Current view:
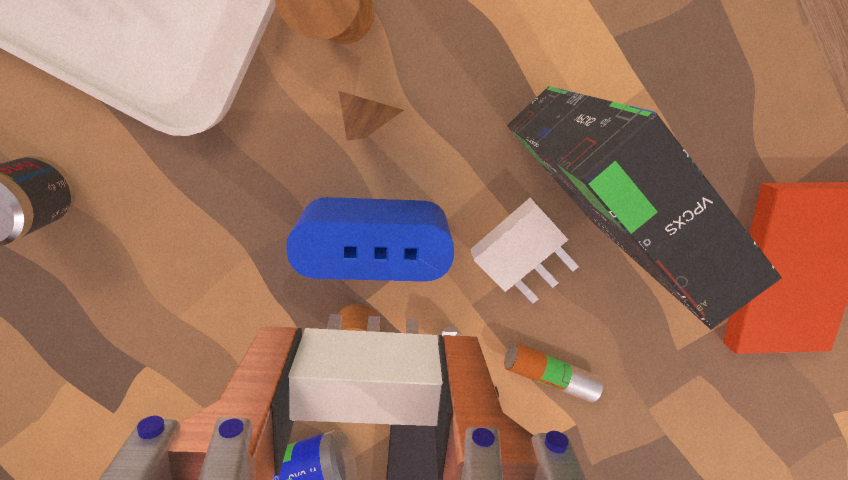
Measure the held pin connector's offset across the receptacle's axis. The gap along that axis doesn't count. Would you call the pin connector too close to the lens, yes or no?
No
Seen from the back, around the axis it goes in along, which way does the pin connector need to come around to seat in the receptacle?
Counterclockwise
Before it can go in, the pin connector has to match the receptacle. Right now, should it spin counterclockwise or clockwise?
counterclockwise
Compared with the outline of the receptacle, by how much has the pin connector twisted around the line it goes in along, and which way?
Clockwise, 2°.
